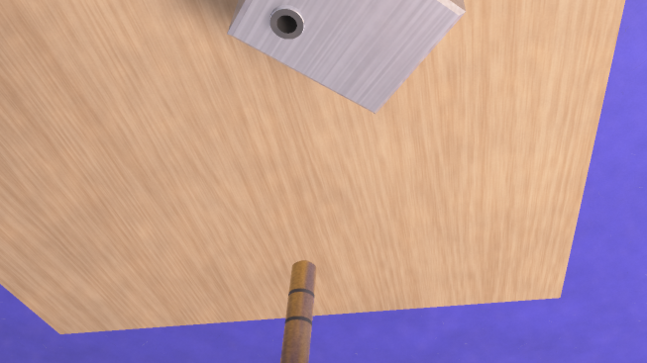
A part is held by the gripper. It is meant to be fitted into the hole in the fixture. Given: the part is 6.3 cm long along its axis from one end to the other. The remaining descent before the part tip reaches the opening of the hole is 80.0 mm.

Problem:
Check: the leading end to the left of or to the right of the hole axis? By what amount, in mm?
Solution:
15 mm right
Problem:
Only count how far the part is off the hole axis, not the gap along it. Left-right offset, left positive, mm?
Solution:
-15 mm
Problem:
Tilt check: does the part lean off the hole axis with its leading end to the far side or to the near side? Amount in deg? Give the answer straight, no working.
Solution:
0 deg
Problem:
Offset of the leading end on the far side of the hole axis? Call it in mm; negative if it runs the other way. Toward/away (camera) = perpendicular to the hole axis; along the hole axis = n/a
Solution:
+19
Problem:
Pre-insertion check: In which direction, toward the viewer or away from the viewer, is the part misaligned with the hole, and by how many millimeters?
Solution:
Away from the viewer, 19 mm
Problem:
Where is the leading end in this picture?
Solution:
(304, 265)
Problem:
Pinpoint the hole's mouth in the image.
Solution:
(286, 24)
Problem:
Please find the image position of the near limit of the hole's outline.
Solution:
(287, 15)
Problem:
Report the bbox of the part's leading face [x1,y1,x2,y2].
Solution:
[296, 260, 313, 270]
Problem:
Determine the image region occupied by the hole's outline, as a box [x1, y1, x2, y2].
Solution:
[276, 15, 297, 33]
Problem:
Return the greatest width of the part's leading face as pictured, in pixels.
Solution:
17
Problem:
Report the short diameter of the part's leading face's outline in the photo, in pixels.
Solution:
10
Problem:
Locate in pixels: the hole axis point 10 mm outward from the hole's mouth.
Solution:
(283, 41)
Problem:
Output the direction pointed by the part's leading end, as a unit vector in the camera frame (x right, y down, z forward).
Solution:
[-0.01, -0.74, 0.67]
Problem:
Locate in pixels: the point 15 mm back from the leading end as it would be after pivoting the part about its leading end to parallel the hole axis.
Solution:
(299, 316)
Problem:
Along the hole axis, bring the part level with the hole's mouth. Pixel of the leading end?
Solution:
(324, 80)
